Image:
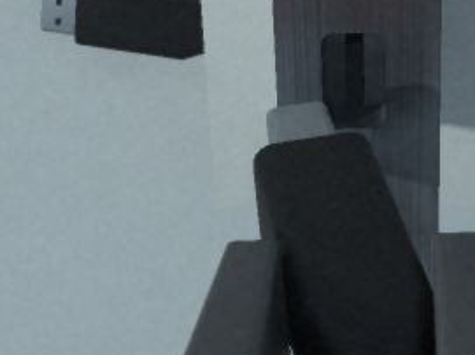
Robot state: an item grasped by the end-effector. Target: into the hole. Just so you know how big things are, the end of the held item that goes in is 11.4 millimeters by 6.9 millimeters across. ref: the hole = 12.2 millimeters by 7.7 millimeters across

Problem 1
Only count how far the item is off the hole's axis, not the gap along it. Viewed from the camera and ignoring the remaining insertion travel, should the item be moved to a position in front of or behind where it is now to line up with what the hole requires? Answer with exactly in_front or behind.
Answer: in_front

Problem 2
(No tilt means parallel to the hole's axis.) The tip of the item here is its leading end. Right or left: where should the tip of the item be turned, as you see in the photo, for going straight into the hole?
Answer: right

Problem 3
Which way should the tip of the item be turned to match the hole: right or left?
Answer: Right

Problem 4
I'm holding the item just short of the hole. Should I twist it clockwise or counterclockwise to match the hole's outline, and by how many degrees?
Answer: Clockwise, 2 degrees.

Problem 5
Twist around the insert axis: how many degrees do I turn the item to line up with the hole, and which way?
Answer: 2°, clockwise

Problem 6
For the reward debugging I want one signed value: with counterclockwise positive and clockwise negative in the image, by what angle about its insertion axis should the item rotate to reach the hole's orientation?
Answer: -2°

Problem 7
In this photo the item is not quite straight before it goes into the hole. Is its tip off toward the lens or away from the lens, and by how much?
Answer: Toward the lens, 11°

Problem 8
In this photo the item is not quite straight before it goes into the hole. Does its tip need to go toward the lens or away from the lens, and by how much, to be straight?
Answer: Away from the lens, 11°

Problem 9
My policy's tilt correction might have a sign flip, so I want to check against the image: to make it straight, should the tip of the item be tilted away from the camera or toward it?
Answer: The tip should be tilted away from the camera.

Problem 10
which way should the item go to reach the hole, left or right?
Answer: right
